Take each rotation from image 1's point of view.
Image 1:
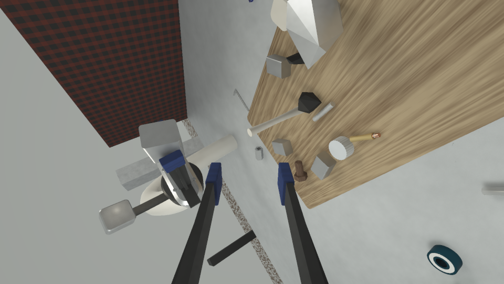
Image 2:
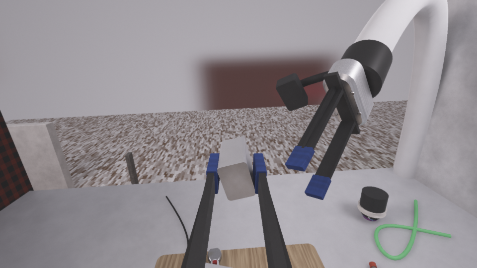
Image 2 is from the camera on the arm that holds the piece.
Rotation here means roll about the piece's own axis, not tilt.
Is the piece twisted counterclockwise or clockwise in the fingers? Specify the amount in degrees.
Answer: Clockwise, 16°
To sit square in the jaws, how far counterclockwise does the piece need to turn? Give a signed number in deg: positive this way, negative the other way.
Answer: 16
